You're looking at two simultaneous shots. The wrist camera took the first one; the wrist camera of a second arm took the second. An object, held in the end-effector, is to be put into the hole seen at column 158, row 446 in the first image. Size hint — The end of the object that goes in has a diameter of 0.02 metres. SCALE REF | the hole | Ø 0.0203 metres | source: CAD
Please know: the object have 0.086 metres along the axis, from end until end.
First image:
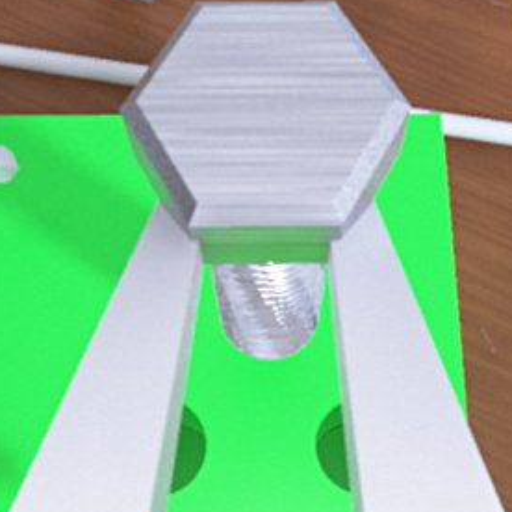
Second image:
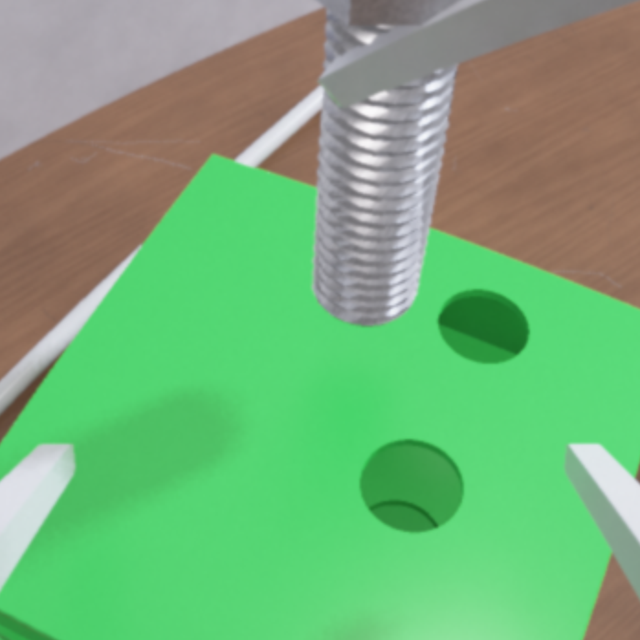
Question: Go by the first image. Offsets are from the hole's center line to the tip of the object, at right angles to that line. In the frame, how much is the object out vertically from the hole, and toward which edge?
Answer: 22 mm, toward the top edge

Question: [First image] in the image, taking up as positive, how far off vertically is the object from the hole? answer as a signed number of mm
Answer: +22 mm
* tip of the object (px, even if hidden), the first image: (269, 313)
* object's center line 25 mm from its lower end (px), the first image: (268, 270)
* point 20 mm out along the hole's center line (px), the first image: (147, 426)
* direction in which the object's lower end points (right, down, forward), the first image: [0.00, 0.42, 0.91]
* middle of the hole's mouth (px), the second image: (412, 484)
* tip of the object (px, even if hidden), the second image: (364, 288)
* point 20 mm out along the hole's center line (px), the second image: (425, 432)
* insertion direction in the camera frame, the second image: [-0.04, 0.48, 0.88]
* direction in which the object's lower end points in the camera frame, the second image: [-0.04, 0.48, 0.88]
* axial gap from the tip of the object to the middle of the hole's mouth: 22 mm
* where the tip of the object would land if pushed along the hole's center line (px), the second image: (356, 354)
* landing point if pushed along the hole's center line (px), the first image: (270, 343)
